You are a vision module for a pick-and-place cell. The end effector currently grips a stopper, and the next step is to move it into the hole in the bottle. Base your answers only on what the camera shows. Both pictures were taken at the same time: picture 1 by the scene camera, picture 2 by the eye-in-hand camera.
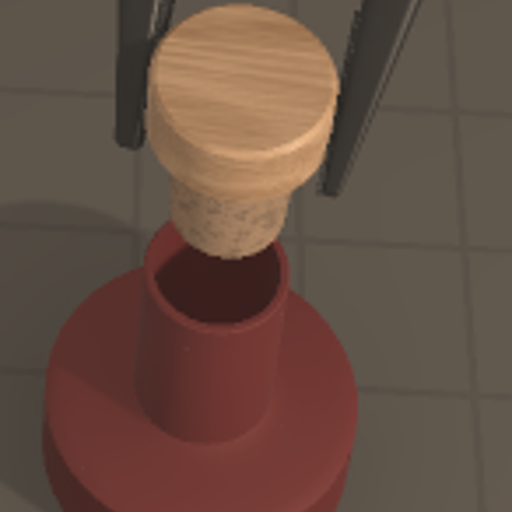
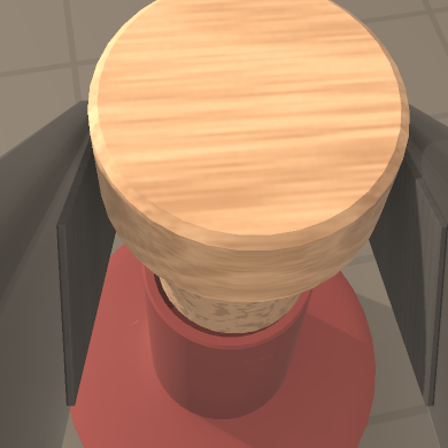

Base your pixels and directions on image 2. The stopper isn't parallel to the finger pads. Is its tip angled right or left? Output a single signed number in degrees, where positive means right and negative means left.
-1.5

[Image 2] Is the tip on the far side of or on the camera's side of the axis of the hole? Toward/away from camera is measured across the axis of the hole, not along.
camera's side

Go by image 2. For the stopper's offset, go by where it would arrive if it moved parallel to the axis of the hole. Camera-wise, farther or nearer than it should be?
Nearer
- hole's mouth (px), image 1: (216, 268)
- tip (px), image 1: (227, 207)
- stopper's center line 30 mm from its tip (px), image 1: (239, 110)
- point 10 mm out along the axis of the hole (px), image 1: (220, 238)
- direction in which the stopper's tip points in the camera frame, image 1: [0.00, 0.68, 0.73]
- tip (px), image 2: (232, 257)
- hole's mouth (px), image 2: (229, 260)
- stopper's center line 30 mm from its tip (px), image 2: (244, 144)
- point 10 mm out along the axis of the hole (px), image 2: (231, 231)
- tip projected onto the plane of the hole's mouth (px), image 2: (229, 291)
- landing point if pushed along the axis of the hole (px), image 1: (222, 245)
